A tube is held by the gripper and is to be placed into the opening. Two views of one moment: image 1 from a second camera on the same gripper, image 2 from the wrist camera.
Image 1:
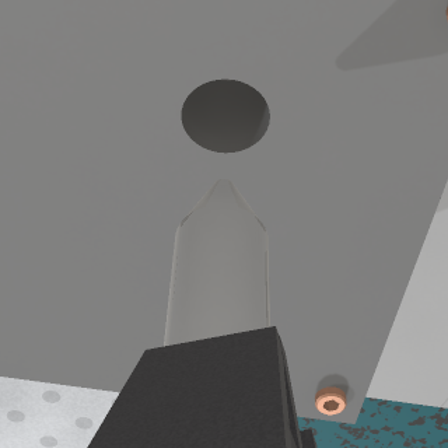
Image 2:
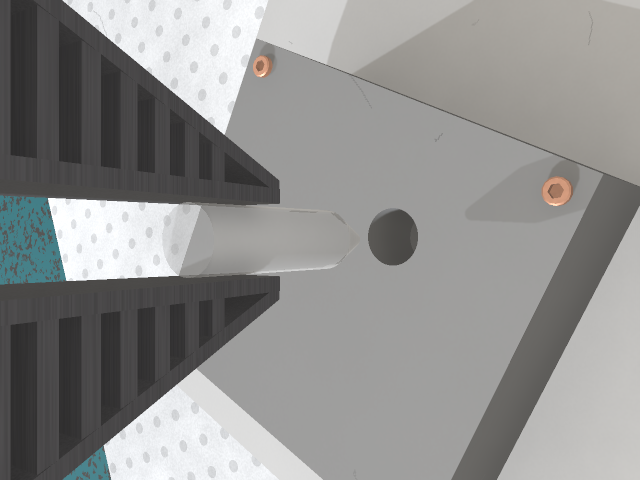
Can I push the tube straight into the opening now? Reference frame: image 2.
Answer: Yes. It's lined up and straight, so guide it straight in.
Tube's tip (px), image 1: (223, 187)
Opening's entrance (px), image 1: (225, 116)
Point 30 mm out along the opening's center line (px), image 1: (218, 281)
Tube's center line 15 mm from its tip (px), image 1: (220, 279)
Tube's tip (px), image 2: (354, 239)
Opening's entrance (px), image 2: (392, 236)
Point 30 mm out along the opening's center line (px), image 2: (301, 236)
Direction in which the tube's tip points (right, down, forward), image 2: [0.59, 0.00, 0.80]
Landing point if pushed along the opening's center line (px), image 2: (392, 239)
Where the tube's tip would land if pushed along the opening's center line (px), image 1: (226, 120)
